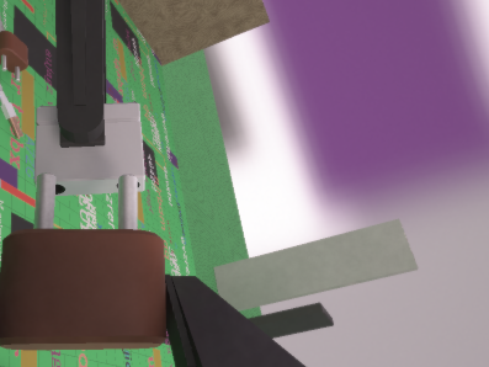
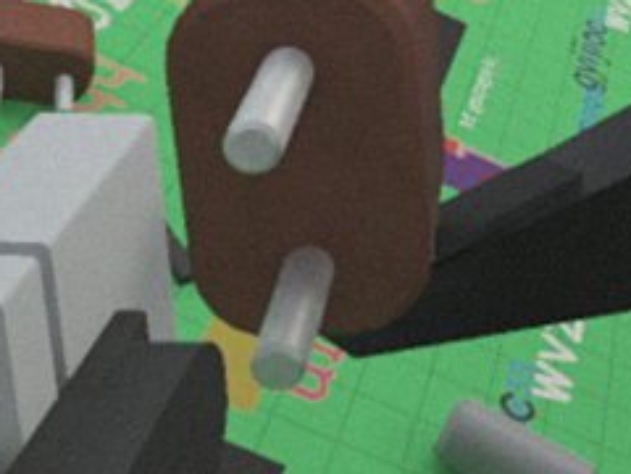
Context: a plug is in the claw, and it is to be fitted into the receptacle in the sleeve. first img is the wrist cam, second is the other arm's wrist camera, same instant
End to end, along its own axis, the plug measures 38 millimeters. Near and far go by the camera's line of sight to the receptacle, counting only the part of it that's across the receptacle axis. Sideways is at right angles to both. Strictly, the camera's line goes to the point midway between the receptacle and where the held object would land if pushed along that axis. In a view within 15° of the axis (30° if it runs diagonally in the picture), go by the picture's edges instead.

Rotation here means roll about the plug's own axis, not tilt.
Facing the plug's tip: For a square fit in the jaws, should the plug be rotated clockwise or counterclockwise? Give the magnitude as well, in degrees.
3° counterclockwise

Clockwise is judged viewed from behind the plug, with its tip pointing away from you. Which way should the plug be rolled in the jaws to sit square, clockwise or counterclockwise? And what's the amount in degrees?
3° clockwise

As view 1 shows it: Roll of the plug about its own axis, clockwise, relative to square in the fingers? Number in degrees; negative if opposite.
-3

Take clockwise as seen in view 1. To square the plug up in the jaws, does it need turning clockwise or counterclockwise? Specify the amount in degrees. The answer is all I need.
3° clockwise
